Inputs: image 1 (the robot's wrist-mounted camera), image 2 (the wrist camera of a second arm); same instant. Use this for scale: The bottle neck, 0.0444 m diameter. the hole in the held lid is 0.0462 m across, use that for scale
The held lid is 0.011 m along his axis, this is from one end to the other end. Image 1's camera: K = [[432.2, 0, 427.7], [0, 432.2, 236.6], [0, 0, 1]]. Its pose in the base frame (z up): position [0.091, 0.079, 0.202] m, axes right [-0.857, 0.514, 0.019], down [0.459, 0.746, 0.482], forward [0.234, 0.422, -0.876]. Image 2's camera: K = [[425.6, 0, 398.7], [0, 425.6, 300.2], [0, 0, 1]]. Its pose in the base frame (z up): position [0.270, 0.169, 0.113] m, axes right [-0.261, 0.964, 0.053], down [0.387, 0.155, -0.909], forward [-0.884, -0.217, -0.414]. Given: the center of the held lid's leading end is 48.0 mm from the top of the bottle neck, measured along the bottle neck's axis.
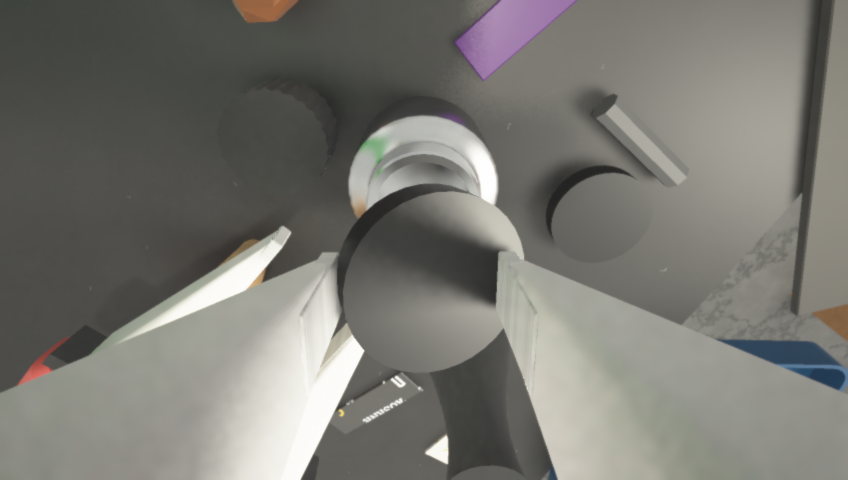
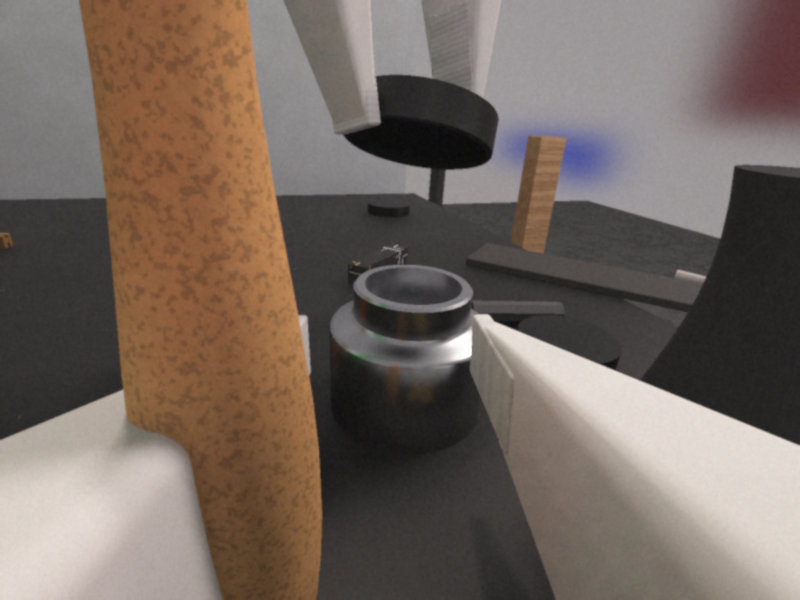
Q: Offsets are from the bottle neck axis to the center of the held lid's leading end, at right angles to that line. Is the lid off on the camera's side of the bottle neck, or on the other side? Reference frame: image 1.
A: the camera's side
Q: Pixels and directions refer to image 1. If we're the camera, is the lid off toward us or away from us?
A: toward us
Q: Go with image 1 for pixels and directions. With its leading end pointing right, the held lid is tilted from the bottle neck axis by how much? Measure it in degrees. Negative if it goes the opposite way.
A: -20
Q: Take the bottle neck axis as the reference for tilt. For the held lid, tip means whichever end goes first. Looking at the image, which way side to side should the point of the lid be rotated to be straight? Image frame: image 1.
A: Right
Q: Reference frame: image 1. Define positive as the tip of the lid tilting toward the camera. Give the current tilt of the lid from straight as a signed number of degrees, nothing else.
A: -10
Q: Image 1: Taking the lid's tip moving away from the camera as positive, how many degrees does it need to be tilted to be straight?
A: -10°
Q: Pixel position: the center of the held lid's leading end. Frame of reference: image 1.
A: x=425, y=271
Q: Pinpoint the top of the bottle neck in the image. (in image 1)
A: x=424, y=208
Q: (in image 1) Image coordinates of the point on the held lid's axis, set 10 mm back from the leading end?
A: x=438, y=285
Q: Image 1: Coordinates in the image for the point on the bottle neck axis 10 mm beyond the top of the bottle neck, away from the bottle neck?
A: x=424, y=220
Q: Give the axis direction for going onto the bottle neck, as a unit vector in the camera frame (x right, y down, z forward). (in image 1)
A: [-0.02, -0.48, 0.88]
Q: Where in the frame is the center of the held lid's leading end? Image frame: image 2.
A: x=416, y=147
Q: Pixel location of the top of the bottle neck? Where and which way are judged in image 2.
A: x=413, y=284
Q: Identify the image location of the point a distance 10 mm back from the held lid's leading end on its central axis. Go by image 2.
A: x=421, y=116
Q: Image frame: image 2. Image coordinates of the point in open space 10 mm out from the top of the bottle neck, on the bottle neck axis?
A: x=415, y=258
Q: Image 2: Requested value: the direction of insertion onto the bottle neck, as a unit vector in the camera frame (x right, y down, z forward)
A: [-0.05, 0.91, 0.41]
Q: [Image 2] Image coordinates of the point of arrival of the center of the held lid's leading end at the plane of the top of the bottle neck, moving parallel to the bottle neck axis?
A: x=407, y=281
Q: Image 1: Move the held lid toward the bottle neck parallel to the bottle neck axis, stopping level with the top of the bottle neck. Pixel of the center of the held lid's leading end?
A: x=423, y=201
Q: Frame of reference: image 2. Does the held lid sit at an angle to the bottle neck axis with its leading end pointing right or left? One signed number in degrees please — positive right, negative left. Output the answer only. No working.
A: -6
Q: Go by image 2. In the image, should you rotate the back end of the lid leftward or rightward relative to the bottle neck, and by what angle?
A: Leftward, 6°
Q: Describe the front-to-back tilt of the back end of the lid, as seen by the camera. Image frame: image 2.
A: Leaning away from the camera
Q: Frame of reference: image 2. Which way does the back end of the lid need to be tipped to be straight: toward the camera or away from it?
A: The back end needs to be tipped toward the camera.
